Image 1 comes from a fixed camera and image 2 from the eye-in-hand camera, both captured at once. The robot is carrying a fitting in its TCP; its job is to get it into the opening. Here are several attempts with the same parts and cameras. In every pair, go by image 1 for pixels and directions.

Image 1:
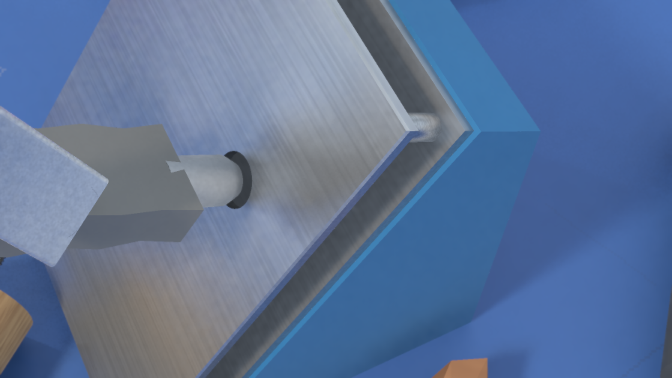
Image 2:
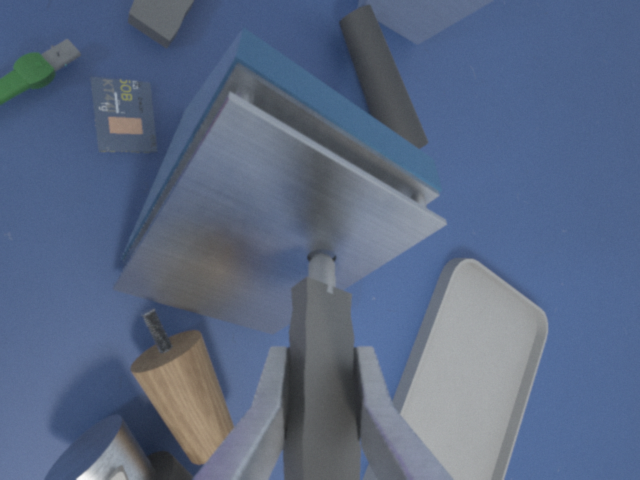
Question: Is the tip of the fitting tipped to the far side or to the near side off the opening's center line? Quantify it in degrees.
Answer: 0°
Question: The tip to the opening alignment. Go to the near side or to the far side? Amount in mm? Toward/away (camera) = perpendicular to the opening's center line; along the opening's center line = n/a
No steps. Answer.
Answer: 0.0 mm
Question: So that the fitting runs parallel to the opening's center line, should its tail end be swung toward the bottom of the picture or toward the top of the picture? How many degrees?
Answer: 0°
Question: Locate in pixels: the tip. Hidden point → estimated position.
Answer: [231, 180]

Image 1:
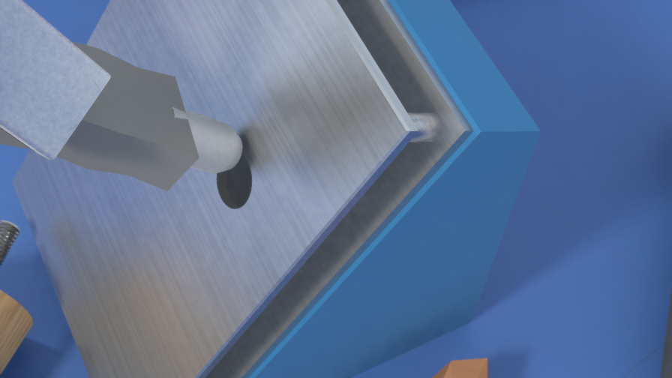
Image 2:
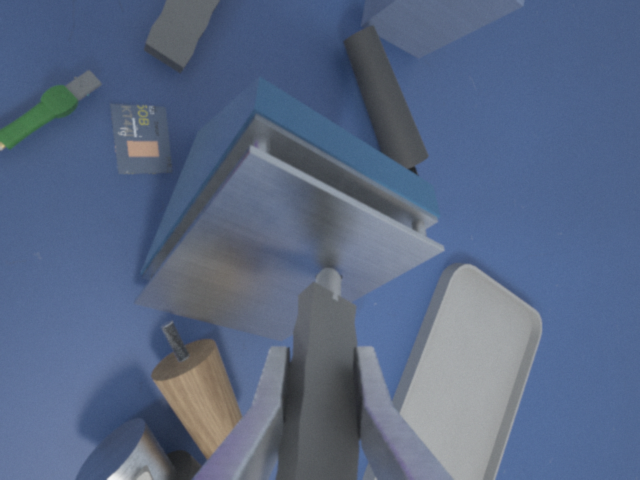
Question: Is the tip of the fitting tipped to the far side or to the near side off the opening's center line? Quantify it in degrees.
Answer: Far side, 1°
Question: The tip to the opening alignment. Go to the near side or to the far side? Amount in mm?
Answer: Far side, 1.4 mm
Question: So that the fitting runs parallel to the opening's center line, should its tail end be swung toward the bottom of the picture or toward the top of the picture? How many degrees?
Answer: Down, 15°
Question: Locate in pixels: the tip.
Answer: [230, 152]

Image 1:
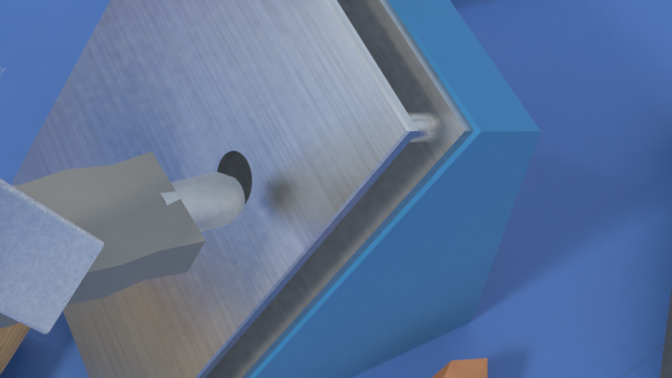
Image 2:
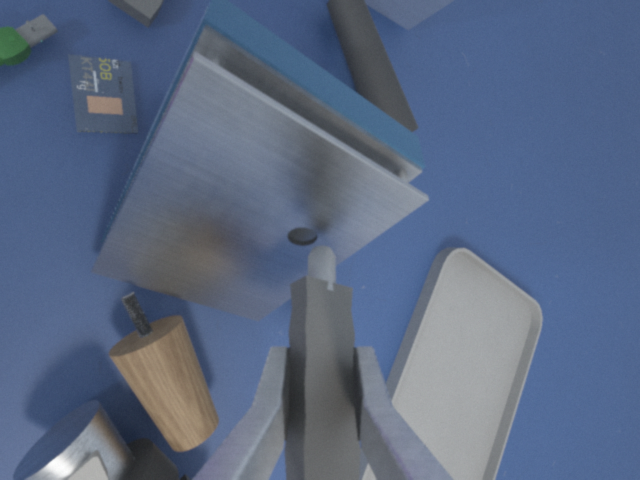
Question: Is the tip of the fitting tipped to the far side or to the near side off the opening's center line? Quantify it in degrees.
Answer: Near side, 3°
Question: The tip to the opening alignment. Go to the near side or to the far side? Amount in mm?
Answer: Far side, 6.6 mm
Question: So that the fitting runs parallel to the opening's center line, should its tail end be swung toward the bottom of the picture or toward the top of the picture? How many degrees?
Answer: Up, 9°
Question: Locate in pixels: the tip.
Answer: [233, 195]

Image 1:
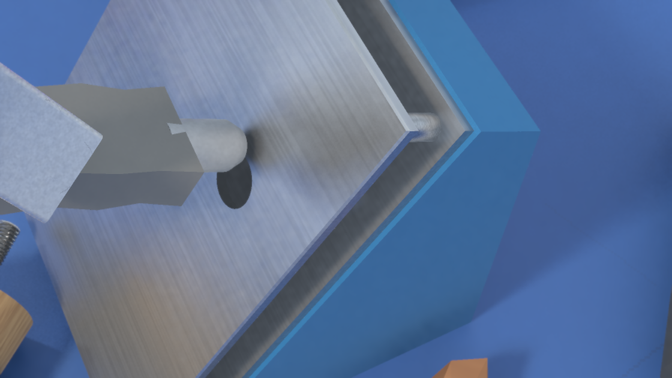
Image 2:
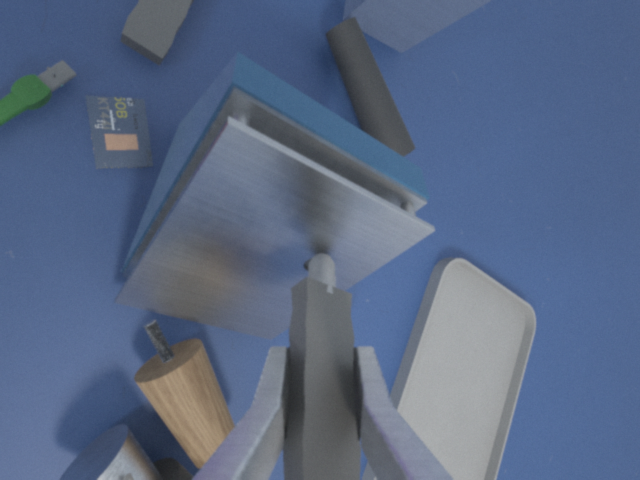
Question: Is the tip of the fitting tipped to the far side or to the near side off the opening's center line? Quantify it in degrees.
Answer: Near side, 2°
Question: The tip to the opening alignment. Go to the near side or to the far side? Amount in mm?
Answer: Far side, 3.4 mm
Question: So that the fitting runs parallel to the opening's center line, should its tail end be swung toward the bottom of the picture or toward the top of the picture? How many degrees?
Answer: Down, 1°
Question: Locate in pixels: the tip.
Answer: [236, 145]

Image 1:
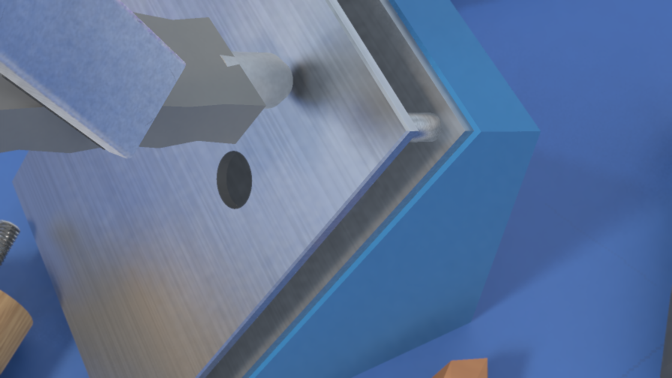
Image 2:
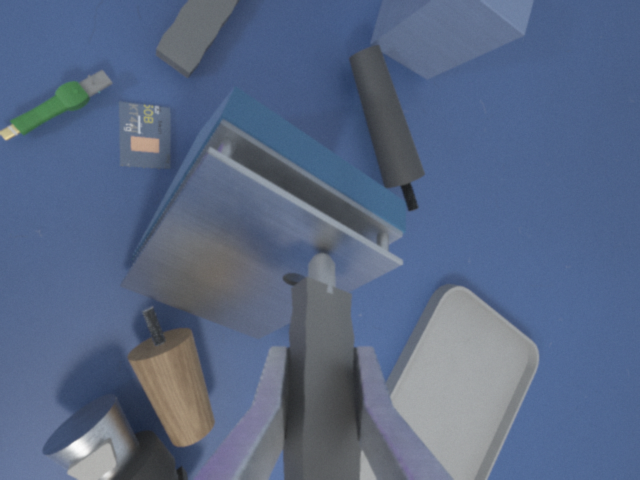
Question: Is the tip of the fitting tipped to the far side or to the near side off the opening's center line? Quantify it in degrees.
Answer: Far side, 7°
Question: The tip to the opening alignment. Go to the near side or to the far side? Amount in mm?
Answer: Far side, 16.3 mm
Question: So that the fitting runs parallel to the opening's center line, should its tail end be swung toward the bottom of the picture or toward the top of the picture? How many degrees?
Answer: Up, 2°
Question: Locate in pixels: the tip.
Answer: [278, 80]

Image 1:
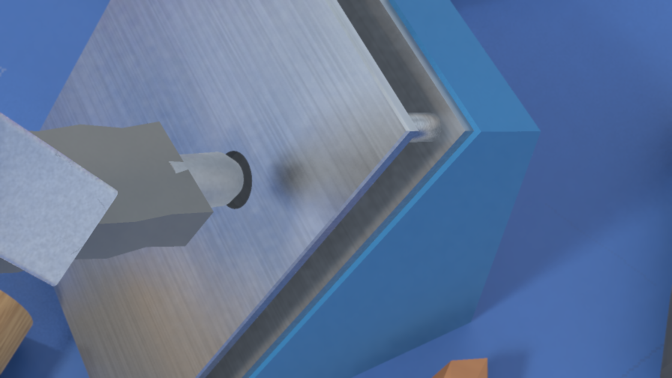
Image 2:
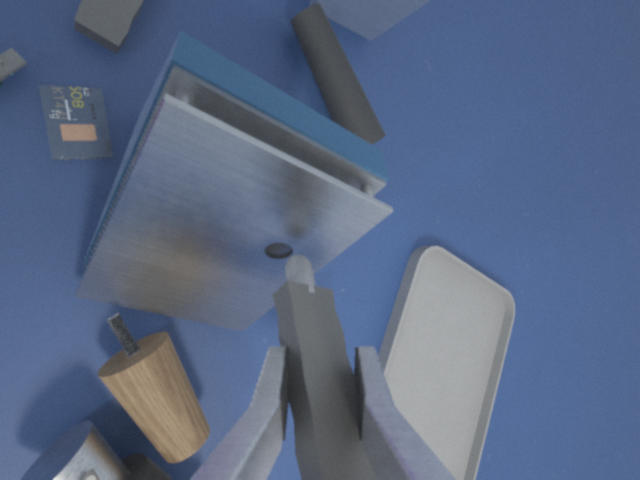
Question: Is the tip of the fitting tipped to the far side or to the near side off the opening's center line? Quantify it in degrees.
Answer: Far side, 7°
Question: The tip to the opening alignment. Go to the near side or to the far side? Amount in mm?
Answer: Far side, 7.4 mm
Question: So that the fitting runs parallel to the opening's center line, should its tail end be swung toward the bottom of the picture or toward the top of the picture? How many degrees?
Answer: Up, 2°
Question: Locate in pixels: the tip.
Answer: [230, 178]
